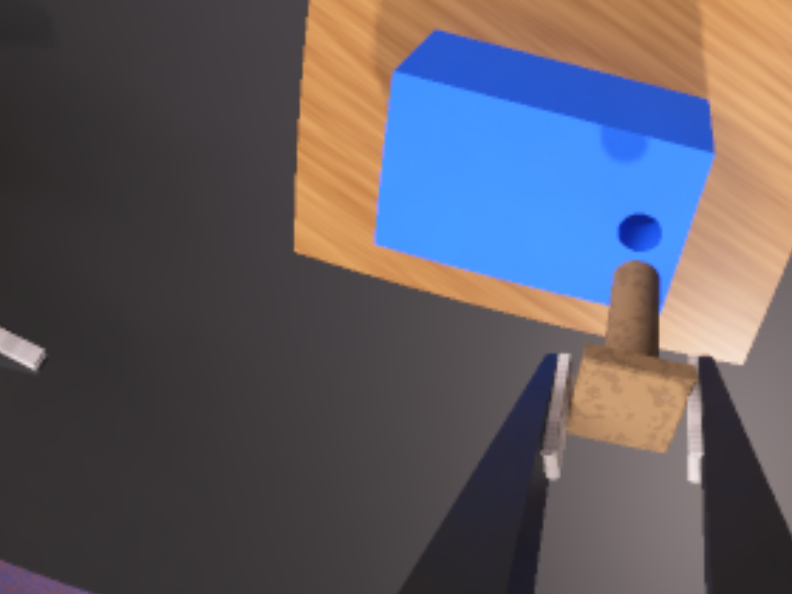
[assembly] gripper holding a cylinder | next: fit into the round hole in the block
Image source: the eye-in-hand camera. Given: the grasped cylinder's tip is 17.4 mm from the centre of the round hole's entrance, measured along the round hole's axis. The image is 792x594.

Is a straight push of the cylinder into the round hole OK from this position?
Yes. It's lined up and straight, so push it straight in.
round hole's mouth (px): [639, 233]
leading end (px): [636, 280]
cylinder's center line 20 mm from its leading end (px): [631, 346]
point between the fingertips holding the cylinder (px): [629, 367]
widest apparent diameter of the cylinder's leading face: 48 px
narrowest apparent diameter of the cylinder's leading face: 38 px
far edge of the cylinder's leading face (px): [635, 299]
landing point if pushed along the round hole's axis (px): [639, 233]
